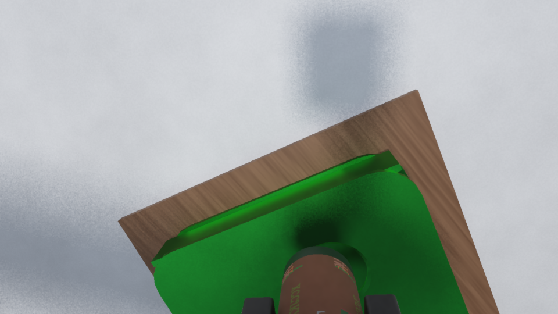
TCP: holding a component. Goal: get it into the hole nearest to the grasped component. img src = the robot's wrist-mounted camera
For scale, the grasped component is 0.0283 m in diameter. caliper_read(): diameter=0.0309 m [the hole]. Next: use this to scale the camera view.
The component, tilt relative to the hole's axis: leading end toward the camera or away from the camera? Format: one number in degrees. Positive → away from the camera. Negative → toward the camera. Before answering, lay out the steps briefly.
Leading end at (318,276)
20 mm back along its center line: (319,306)
If it were straight, that would be at (319,311)
The difference has a component of 4.5 px toward the camera
At about 2.36 px/mm, that's 4.5 / 2.36 = 1.9 mm
Its tail end leans asin(1.9 / 20) = 5° that way, so its leading end points away from the camera
=> +5
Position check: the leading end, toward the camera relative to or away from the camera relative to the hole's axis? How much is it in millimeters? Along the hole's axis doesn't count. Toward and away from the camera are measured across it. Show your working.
Leading end at (318,276), hole at (332,275)
Gap along the axis ≈ 13.5 mm
Pushed straight in, it lands at (317,257)
Its miss has a component of 18.9 px toward the camera
Scale that way ≈ 1.94 px/mm
Offset = 18.9 / 1.94 = 9.7 mm
=> 9.7 mm toward
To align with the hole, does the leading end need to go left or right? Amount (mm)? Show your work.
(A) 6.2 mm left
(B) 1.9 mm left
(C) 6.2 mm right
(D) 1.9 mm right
Leading end at (318,276), hole at (332,275)
Gap along the axis ≈ 13.5 mm
Pushed straight in, it lands at (317,257)
Its miss has a component of 14.1 px left
Scale that way ≈ 2.26 px/mm
Offset = 14.1 / 2.26 = 6.2 mm
=> C
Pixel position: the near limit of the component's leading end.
(316,248)
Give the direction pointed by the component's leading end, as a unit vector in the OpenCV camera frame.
[0.09, -0.21, 0.97]
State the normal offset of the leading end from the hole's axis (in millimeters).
11.5
